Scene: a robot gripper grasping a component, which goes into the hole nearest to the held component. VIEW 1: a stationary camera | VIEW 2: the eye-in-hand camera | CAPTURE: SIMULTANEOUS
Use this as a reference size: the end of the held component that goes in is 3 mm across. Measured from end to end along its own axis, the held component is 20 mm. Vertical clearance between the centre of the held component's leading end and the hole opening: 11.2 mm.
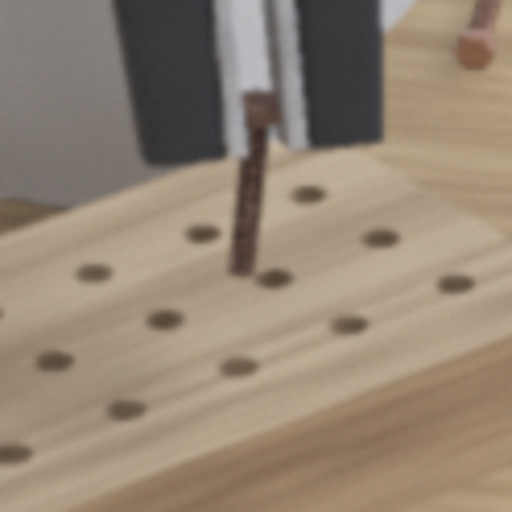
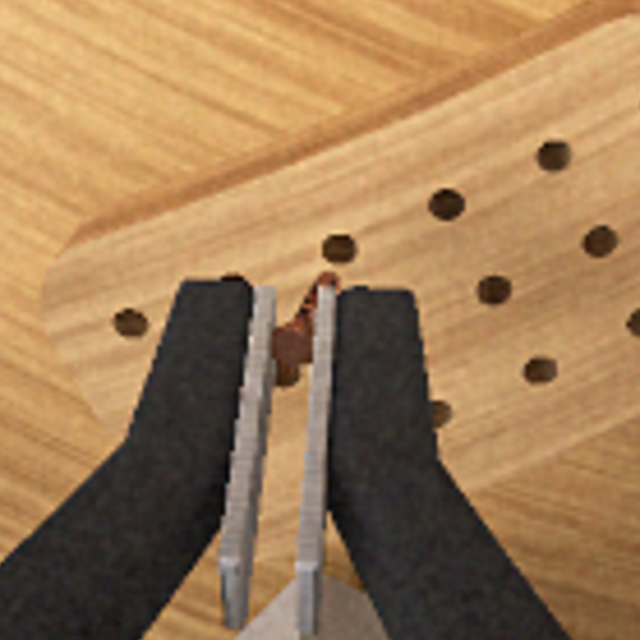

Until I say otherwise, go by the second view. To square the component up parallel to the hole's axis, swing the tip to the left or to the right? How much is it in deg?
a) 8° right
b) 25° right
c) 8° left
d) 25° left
c
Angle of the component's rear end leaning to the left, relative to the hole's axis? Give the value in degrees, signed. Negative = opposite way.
8
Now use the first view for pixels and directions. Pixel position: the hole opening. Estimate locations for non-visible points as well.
(238, 367)
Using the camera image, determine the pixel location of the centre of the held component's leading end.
(241, 272)
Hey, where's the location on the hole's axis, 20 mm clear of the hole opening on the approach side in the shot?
(228, 198)
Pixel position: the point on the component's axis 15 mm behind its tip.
(255, 143)
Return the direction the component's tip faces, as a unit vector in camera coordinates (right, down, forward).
[-0.12, 0.84, 0.52]
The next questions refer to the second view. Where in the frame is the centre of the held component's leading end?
(328, 282)
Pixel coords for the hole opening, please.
(339, 249)
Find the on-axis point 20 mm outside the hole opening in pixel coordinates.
(333, 311)
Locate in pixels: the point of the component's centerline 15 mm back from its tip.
(302, 330)
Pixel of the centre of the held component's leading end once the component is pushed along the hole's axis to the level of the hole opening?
(332, 249)
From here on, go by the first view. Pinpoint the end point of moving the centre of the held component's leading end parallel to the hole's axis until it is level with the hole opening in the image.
(246, 366)
